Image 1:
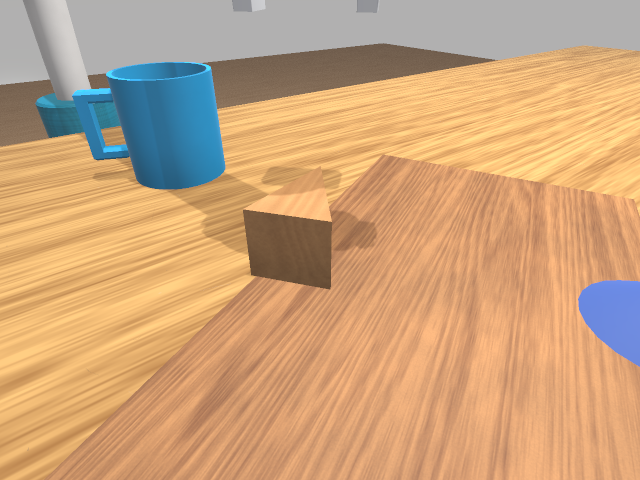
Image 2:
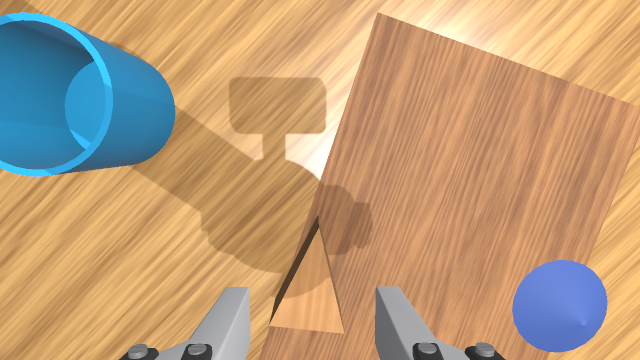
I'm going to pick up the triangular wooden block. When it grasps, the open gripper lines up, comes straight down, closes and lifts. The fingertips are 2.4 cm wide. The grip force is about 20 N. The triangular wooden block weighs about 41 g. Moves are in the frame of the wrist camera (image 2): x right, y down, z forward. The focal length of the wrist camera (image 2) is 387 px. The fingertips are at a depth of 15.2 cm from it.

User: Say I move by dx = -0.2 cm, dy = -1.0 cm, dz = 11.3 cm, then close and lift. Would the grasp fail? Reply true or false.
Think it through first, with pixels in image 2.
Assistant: Open fingertips: [277, 242] and [348, 242]
Their height above the table: 1.7 cm
Way in: clear.
The fingers overlap it by 2.7 cm from their tips.
Width at the pads: 2.0 cm
Once gripped, the pads press on it about 20° from head-on.
Weight: about 41 g
Center of mass: [310, 283], 2.6 cm horizontally from the middle of where it's gripped
The pads can hold that.
Answer: false
